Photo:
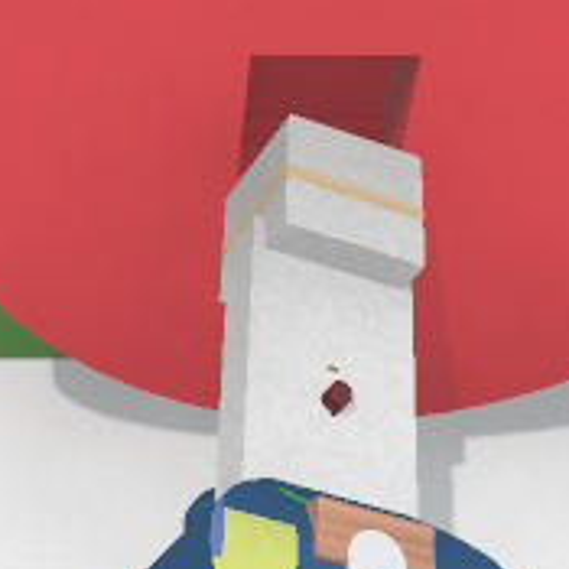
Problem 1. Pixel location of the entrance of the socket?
[325, 120]
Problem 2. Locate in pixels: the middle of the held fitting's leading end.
[321, 174]
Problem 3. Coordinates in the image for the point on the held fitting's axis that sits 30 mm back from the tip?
[316, 474]
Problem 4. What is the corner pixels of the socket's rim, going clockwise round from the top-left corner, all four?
[250, 55], [421, 55], [394, 180], [236, 180]
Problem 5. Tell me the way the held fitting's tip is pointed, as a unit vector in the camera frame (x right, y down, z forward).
[0.11, -0.81, 0.57]
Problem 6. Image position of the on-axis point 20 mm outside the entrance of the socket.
[354, 290]
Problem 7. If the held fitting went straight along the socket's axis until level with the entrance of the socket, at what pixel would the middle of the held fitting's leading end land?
[318, 159]
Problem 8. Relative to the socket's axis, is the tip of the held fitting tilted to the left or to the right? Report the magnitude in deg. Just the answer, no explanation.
Right, 7.8°
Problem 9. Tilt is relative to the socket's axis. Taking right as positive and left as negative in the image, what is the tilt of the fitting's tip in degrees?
7.8°
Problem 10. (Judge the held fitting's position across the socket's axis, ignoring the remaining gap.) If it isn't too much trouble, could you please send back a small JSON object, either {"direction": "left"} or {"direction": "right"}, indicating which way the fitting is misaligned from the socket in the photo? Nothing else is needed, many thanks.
{"direction": "left"}
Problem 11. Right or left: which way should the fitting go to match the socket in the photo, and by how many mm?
Right, 1.1 mm
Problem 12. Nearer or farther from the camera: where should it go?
nearer
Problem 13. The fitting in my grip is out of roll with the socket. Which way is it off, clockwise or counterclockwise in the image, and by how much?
Clockwise, by 20.2°.
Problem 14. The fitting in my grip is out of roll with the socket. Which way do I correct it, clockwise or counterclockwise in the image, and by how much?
Counterclockwise, by 20.2°.
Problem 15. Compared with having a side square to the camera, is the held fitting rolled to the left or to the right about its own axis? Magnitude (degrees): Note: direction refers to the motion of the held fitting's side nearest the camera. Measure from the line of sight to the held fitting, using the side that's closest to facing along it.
Right, 27.0°
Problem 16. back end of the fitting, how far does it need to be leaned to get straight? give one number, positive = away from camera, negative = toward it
-5.8°
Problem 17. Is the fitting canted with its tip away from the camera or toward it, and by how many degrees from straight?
Tip toward the camera, 5.8°
